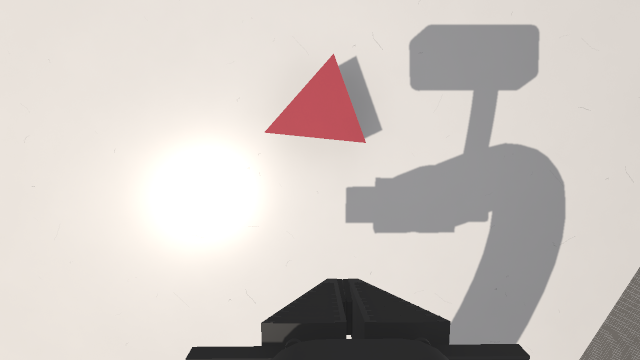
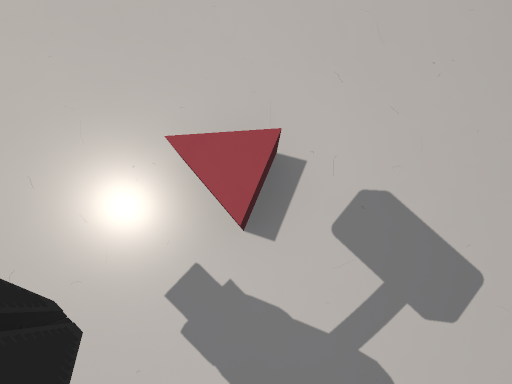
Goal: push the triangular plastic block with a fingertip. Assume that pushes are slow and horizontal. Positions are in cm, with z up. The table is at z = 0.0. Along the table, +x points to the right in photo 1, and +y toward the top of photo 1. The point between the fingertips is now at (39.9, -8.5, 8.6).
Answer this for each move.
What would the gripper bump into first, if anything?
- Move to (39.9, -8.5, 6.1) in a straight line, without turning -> Nothing
